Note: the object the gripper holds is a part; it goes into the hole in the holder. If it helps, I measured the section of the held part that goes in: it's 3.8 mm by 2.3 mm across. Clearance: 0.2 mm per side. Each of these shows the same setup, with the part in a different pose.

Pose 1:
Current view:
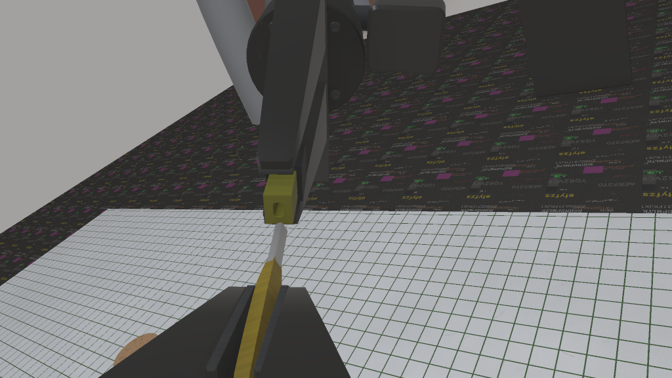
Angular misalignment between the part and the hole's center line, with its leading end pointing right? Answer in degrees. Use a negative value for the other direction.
0
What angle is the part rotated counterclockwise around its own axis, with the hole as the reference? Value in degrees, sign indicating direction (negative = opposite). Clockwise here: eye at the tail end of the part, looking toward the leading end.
+26
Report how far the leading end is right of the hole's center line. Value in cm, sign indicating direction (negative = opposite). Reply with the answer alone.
+0.2
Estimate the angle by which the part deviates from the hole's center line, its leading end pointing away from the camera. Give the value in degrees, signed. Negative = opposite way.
0
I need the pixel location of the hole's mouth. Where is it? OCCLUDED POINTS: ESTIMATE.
(278,209)
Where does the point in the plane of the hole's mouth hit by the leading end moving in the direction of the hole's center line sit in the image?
(281,226)
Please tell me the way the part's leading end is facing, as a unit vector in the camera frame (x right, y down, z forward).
[0.02, -0.48, 0.88]

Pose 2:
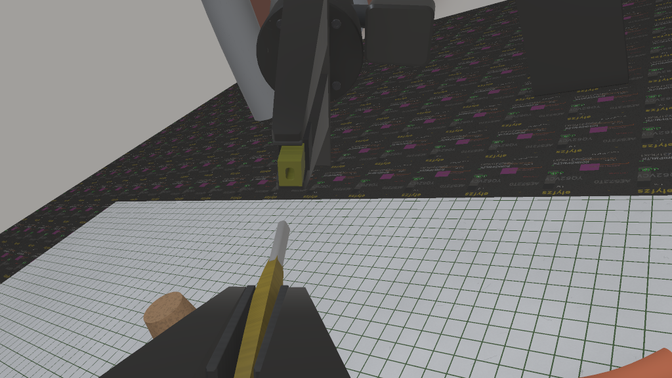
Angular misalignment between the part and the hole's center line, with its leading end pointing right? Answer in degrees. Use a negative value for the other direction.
+1
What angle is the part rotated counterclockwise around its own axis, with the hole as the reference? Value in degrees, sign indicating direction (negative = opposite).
+23
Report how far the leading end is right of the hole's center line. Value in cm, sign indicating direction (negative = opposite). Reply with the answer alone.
+0.1
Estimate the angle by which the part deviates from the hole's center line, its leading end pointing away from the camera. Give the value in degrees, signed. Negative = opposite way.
-2
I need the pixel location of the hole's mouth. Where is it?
(289,173)
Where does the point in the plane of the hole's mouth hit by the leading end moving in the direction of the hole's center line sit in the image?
(293,178)
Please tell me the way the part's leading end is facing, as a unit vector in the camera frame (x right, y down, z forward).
[0.04, -0.51, 0.86]
